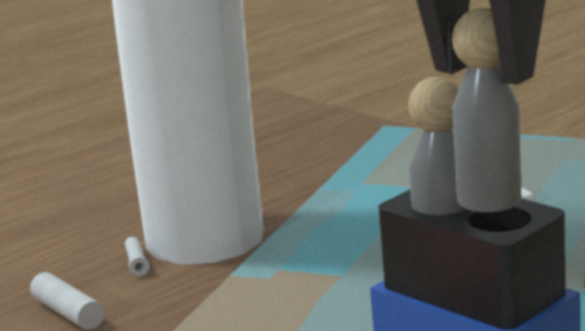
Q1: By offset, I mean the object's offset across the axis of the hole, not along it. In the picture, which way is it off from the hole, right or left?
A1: left
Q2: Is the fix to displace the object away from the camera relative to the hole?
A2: Yes
